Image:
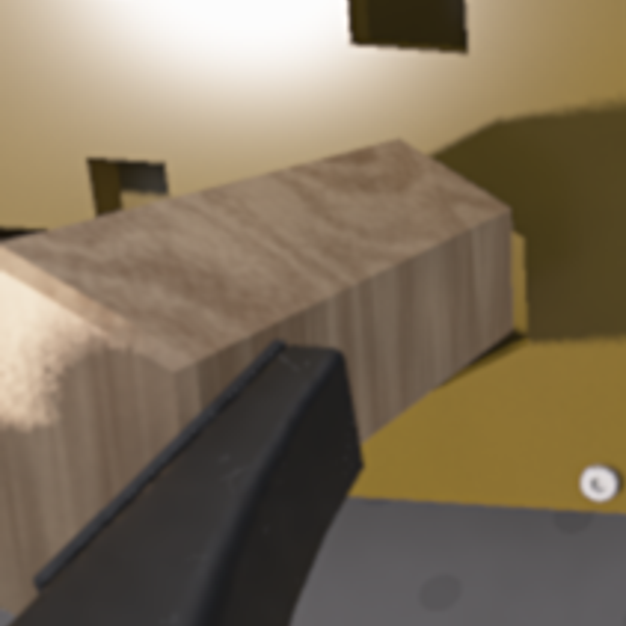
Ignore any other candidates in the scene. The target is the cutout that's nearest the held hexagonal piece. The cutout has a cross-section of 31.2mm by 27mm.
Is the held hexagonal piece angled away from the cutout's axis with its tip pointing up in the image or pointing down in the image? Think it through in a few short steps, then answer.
Tip at (408, 260)
50 mm back along its center line: (163, 379)
If it were straight, that would be at (177, 419)
The difference has a component of 40.4 px up in the image
At about 10.81 px/mm, that's 40.4 / 10.81 = 3.7 mm
Its back end leans asin(3.7 / 50) = 4° that way, so its tip points down in the image
Answer: down
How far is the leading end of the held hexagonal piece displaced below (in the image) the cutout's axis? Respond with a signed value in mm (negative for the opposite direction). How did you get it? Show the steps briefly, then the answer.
Tip at (408, 260), cutout at (426, 285)
Gap along the axis ≈ 12.8 mm
Pushed straight in, it lands at (447, 233)
Its miss has a component of 52.7 px up in the image
Scale that way ≈ 7.11 px/mm
Offset = 52.7 / 7.11 = 7.4 mm
Answer: -7.4
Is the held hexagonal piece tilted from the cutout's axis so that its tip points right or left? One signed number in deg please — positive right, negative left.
1
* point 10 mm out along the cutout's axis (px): (396, 309)
